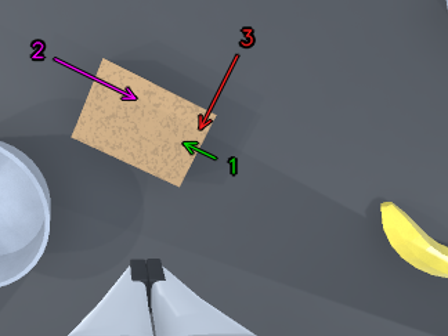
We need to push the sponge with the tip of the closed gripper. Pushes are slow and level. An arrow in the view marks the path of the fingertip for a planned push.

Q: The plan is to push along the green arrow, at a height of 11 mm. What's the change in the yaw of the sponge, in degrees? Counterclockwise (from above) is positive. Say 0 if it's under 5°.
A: 0
